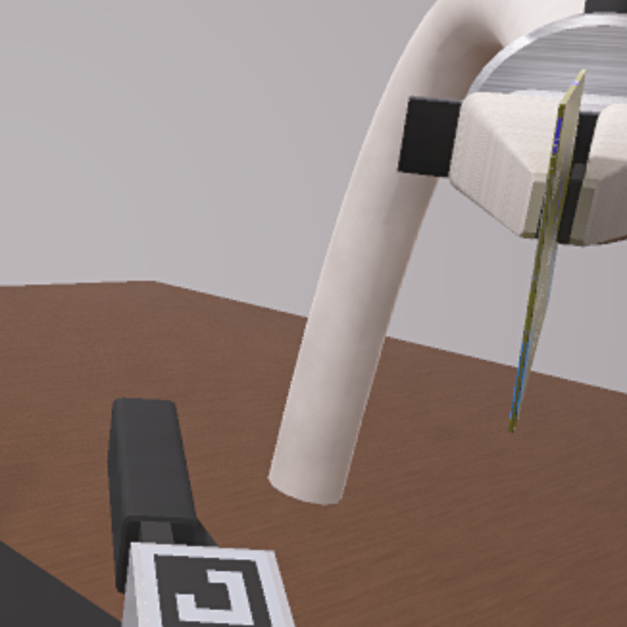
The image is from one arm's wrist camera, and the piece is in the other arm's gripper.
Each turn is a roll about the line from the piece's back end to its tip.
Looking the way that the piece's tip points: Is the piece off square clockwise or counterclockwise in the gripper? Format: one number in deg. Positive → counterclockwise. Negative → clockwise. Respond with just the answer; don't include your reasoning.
-3
